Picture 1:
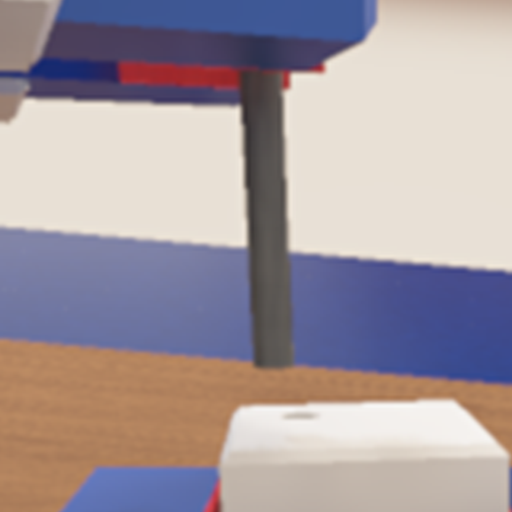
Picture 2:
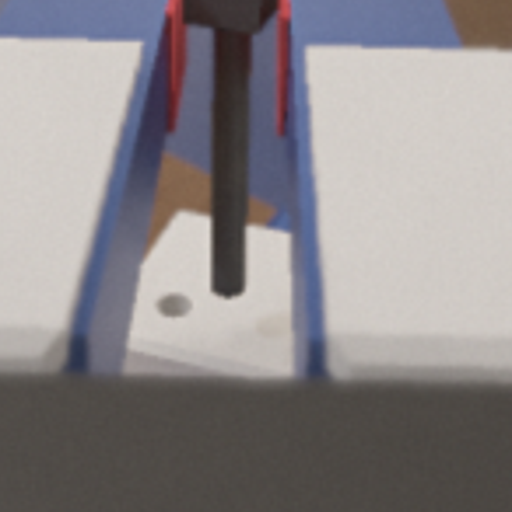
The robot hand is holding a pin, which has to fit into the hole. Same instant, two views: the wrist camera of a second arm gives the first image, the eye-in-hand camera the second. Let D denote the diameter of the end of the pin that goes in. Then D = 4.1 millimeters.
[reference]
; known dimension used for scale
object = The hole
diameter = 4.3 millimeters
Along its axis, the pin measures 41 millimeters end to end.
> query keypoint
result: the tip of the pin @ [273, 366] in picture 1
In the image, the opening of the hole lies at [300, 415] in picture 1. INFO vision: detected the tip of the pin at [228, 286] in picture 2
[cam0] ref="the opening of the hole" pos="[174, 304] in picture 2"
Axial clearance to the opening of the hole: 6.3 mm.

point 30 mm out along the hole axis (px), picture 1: [289, 118]
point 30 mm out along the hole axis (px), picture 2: [173, 77]
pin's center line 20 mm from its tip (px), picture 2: [230, 130]
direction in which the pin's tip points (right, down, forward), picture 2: [-0.03, 0.93, 0.38]
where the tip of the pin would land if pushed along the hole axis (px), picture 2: [227, 332]
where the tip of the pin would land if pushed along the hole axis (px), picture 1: [276, 429]
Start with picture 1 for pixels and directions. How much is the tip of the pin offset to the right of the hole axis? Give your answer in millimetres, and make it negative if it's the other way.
-2.5
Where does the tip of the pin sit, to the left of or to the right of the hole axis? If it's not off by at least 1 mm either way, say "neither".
left
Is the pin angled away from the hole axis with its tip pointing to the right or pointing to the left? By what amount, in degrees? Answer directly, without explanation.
0 deg
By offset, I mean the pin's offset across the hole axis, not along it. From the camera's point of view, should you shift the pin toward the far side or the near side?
The far side
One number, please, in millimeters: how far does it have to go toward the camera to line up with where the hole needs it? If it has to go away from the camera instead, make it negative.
-7.4 mm
